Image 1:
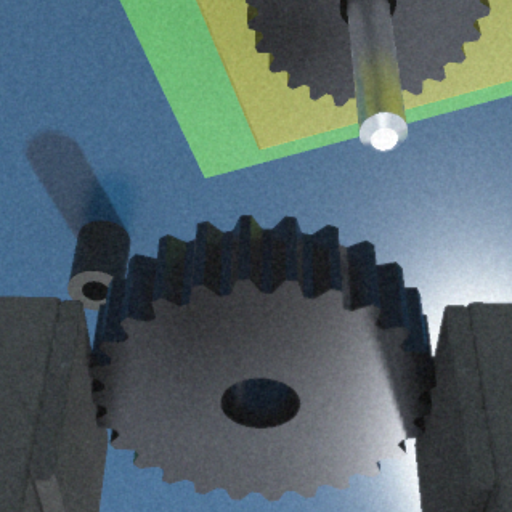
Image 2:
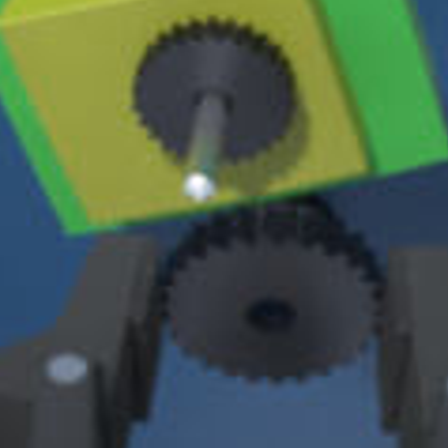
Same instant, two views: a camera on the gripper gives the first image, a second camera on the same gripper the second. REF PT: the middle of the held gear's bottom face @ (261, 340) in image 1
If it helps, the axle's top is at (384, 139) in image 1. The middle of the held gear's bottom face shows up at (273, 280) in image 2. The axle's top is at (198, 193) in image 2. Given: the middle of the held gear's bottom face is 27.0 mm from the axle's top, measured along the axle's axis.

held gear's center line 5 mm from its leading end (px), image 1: (260, 378)
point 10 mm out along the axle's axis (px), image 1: (391, 195)
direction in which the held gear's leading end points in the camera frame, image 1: [0.04, -0.73, 0.69]
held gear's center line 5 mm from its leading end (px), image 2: (272, 302)
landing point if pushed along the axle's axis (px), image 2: (278, 177)
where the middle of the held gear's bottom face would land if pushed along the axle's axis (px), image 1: (263, 170)
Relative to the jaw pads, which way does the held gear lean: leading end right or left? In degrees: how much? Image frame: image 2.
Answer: 0 degrees
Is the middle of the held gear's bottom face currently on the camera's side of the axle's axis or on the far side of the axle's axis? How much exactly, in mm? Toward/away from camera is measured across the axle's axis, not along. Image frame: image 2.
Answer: camera's side, 5 mm
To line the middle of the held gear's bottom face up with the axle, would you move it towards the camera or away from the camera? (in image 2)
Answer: away
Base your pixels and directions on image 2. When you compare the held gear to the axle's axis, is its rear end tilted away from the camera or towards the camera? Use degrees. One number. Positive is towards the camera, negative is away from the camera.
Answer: 0
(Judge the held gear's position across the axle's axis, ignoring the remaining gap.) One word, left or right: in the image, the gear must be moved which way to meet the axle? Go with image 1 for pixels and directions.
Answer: right
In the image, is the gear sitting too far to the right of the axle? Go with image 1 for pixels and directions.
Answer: No
